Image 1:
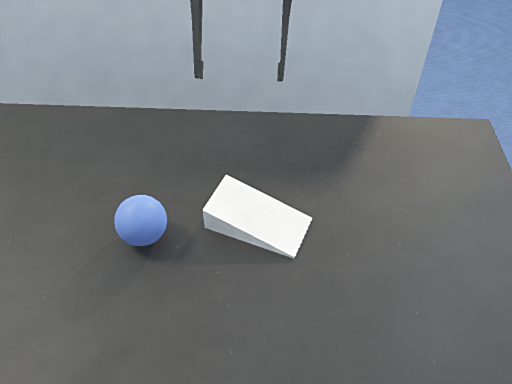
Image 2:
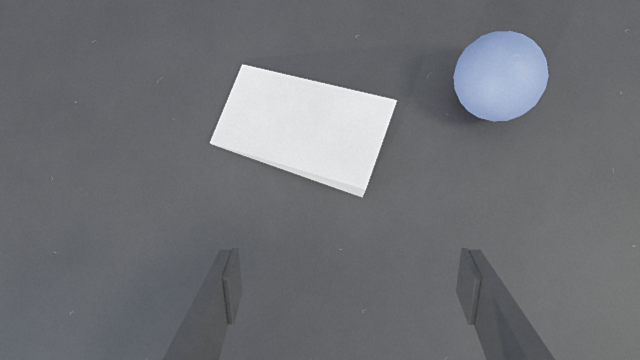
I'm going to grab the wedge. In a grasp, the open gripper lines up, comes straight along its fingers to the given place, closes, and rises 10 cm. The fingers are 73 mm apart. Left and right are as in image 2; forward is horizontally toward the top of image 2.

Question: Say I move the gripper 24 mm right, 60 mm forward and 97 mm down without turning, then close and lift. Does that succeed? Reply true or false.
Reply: false

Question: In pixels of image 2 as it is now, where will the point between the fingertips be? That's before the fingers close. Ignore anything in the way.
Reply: (384, 160)

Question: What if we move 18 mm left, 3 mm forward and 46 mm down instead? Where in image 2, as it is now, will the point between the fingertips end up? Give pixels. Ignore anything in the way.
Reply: (302, 263)

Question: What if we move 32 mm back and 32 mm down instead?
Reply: (346, 354)

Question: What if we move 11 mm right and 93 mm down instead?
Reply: (364, 270)

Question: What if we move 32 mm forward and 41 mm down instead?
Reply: (344, 194)

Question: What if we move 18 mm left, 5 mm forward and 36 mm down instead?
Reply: (303, 256)

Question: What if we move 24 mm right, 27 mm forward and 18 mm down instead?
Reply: (410, 197)
